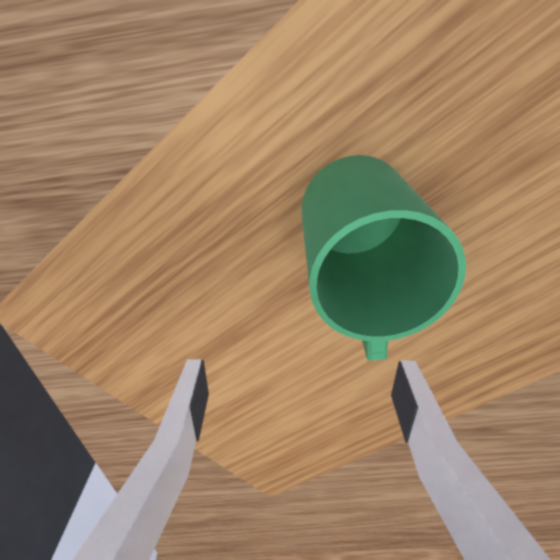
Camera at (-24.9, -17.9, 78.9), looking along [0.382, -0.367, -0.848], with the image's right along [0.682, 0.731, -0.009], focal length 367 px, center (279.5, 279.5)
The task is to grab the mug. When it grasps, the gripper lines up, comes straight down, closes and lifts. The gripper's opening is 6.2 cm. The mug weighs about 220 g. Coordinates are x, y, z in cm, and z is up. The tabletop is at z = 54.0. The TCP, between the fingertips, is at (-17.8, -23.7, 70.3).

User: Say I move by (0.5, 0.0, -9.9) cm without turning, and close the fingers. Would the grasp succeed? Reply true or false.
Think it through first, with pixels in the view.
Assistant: Open fingertips: (245, 249) and (355, 249)
Their height above the table: 6.3 cm
Way in: clear.
The fingers overlap it by 3.5 cm from their tips.
Width at the pads: 0.4 cm
Once gripped, the pads press on it head-on.
Weight: about 220 g
Center of mass: (364, 243), 3.6 cm horizontally from the middle of where it's gripped
The pads can hold that.
Answer: true
